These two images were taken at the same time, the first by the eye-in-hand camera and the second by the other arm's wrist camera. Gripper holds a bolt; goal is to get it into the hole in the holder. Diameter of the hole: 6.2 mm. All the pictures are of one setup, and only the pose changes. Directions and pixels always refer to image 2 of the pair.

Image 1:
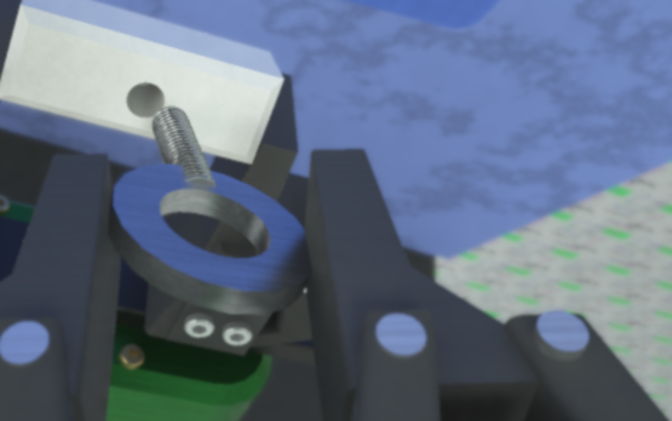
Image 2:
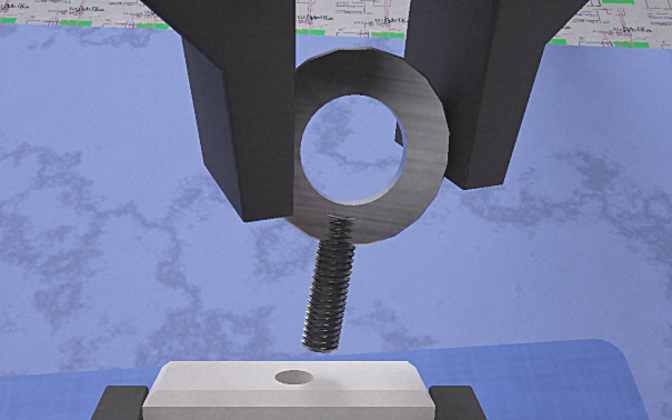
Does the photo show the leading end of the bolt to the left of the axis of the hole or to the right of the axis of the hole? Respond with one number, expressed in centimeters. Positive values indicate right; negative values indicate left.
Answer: 0.39
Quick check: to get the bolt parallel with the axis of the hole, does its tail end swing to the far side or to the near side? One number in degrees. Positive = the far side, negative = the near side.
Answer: 2
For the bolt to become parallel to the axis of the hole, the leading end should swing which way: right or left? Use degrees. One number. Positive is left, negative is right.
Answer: -8
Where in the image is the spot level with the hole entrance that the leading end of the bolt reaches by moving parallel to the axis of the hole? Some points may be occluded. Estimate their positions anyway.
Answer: (319, 378)
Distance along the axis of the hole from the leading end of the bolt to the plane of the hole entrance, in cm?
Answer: 0.54 cm

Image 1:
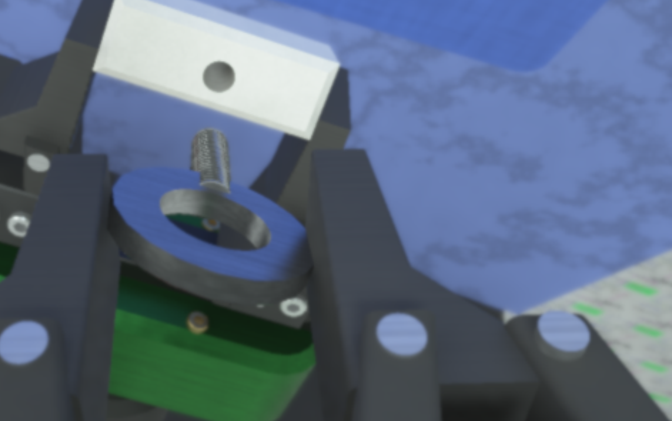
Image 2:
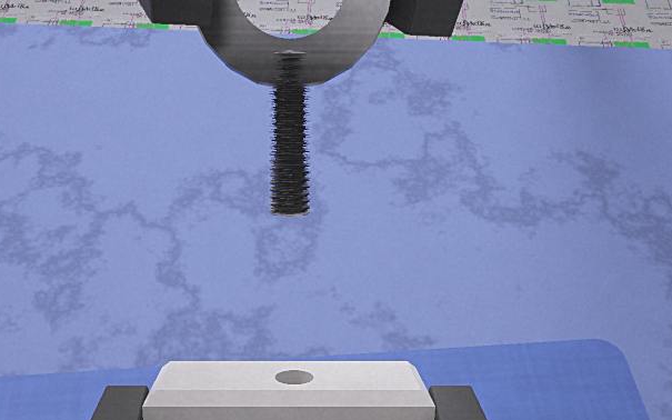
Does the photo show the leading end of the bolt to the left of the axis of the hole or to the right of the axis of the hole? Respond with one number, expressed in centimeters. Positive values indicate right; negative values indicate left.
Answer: -0.07
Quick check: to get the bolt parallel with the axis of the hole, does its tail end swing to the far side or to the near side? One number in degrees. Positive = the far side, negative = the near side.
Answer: 0
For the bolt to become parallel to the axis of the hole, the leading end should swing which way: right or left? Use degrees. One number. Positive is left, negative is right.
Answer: 0
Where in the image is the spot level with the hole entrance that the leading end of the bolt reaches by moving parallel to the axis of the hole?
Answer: (289, 386)
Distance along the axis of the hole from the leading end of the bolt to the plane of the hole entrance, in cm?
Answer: 2.63 cm

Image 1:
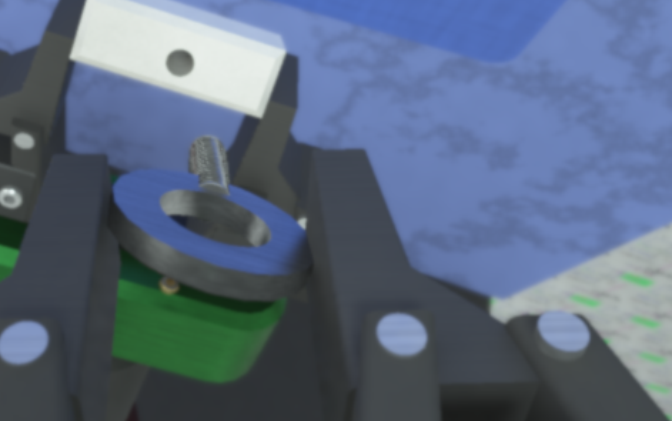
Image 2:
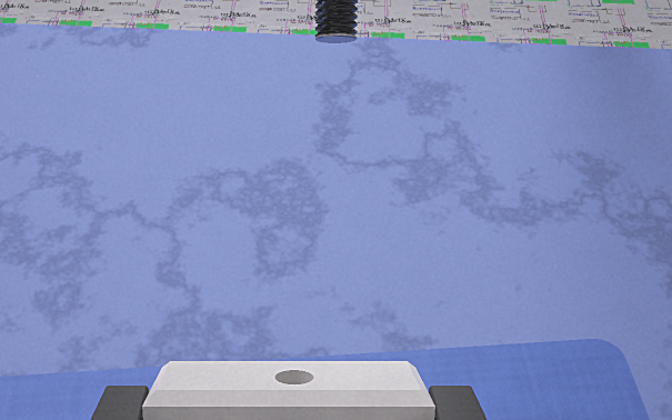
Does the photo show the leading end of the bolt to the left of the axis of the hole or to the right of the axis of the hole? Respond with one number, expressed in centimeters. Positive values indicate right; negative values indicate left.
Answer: 0.56
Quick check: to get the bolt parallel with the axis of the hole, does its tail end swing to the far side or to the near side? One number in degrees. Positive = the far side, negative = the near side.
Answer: -3
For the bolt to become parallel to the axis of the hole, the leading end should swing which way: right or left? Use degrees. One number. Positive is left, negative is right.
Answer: 0
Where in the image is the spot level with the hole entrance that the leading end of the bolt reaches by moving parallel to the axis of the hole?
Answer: (329, 374)
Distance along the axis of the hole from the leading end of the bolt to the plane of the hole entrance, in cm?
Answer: 4.93 cm
